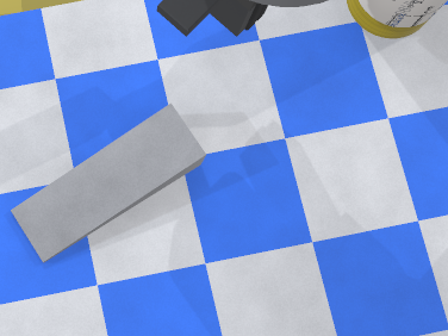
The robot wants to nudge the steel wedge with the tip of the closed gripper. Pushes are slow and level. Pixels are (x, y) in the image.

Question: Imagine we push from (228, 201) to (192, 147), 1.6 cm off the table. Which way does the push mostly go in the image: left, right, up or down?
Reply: up

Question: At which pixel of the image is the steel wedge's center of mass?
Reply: (126, 172)

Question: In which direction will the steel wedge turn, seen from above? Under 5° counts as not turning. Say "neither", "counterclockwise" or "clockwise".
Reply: counterclockwise
